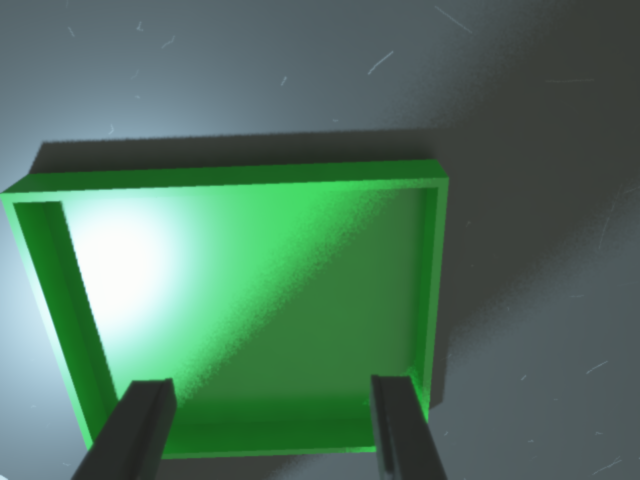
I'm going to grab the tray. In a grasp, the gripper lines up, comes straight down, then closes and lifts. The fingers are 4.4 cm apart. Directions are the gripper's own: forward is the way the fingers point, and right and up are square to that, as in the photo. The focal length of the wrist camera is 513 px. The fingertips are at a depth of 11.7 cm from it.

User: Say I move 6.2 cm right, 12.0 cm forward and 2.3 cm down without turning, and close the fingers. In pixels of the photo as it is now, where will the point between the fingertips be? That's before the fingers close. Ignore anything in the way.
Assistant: (430, 237)

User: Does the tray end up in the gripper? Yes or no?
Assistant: Yes
